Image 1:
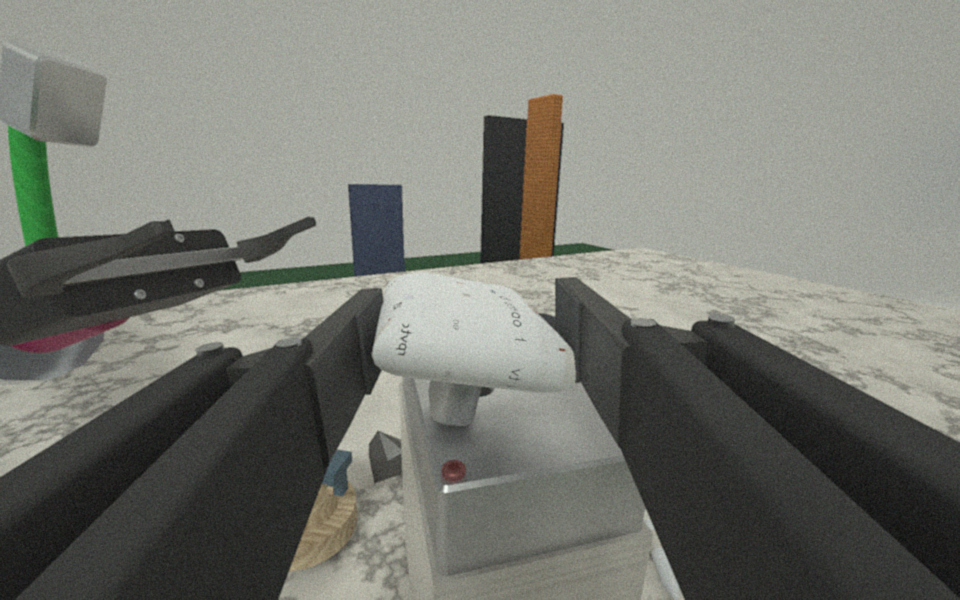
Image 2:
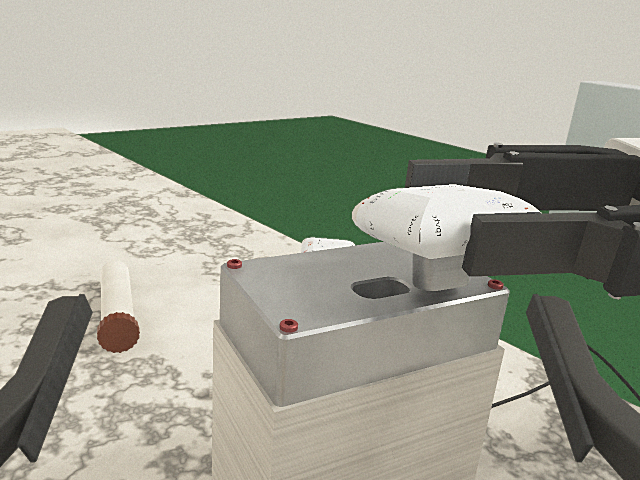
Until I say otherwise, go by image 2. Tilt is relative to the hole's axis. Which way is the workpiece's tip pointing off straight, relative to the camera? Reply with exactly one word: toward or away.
toward
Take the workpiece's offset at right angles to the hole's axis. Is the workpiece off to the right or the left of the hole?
It's off to the right.
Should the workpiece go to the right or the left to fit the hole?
It should go to the left.
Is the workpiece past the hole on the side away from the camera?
Yes
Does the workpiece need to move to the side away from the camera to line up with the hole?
No
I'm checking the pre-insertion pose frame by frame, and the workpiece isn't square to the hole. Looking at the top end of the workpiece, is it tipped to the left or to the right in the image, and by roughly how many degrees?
To the left, about 8°
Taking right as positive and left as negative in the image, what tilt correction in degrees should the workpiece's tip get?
-8°
